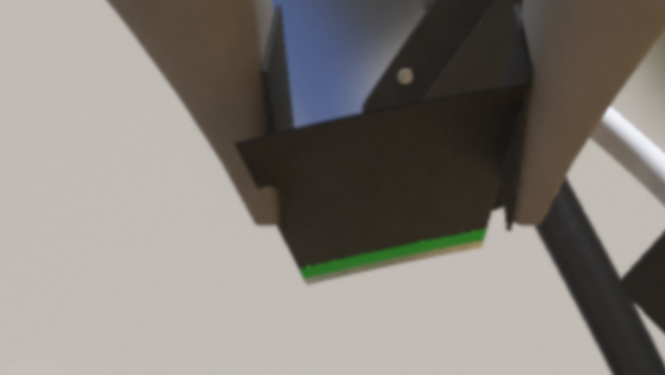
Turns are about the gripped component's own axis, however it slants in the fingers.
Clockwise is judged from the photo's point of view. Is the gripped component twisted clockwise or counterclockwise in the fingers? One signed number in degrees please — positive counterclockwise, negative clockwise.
13
